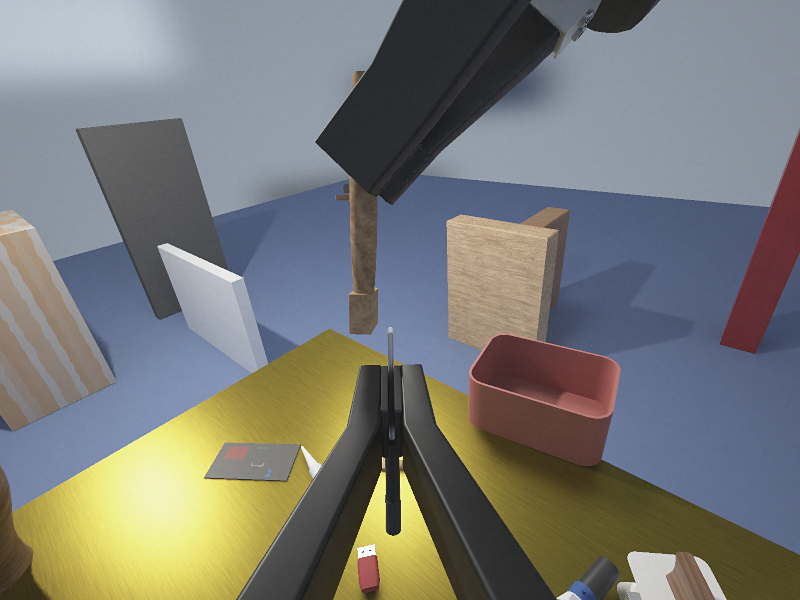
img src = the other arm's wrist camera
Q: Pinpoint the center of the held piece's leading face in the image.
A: [364, 328]

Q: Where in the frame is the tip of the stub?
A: [390, 329]

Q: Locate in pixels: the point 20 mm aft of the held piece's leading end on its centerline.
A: [364, 263]

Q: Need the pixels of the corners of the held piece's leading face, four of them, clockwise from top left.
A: [357, 322], [378, 323], [371, 335], [348, 334]

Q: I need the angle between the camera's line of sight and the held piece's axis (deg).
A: 76

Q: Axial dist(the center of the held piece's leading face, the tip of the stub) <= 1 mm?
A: Yes

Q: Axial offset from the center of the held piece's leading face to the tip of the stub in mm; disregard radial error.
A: 0.5 mm

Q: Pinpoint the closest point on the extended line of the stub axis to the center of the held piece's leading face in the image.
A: [390, 327]

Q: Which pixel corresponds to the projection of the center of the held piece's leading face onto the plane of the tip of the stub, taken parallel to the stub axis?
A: [364, 330]

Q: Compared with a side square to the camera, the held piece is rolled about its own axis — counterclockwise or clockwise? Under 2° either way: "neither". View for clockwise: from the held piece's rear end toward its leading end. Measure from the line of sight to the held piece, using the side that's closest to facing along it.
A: Clockwise

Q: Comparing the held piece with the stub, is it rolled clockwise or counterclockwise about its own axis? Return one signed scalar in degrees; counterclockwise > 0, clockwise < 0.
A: -6

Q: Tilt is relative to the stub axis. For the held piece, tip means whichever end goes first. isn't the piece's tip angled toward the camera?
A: no
